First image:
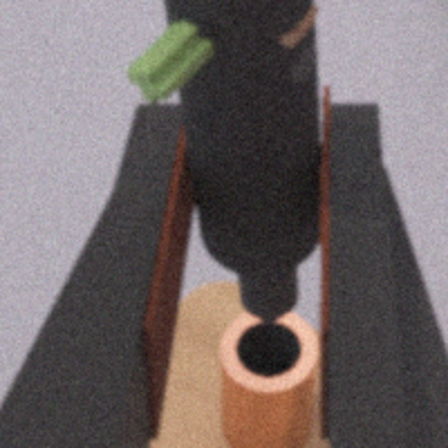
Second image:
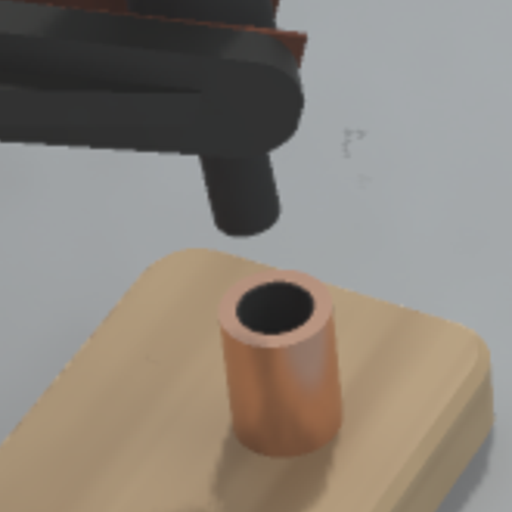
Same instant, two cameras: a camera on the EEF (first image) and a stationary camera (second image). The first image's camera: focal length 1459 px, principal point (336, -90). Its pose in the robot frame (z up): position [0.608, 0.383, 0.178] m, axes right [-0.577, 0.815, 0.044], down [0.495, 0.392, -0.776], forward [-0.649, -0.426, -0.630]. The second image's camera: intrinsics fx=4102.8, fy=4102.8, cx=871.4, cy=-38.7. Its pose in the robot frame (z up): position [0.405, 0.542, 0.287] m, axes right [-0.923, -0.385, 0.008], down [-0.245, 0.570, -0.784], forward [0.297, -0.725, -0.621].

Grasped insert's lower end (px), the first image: (269, 295)
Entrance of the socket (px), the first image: (269, 348)
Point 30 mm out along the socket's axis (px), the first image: (274, 135)
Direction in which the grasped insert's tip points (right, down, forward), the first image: [0.02, 0.72, 0.69]
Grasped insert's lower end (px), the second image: (248, 216)
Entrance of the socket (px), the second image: (275, 307)
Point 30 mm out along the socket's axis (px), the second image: (243, 22)
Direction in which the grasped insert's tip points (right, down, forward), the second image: [0.09, 0.81, 0.58]
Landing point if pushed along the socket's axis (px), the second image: (258, 310)
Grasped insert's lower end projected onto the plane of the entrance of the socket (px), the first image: (268, 361)

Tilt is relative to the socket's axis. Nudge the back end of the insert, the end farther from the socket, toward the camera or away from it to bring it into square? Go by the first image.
Away from it

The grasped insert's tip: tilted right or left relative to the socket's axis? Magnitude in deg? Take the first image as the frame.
Right, 4°

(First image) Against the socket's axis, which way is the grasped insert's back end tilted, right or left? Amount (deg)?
Left, 4°

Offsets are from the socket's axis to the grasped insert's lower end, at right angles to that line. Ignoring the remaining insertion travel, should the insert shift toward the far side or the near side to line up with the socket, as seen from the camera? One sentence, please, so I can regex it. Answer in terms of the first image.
It should shift toward the far side.

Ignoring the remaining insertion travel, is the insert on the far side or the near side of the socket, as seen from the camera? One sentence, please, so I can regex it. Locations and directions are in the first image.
It is on the near side.

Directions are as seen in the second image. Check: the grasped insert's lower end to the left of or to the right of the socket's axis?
Left
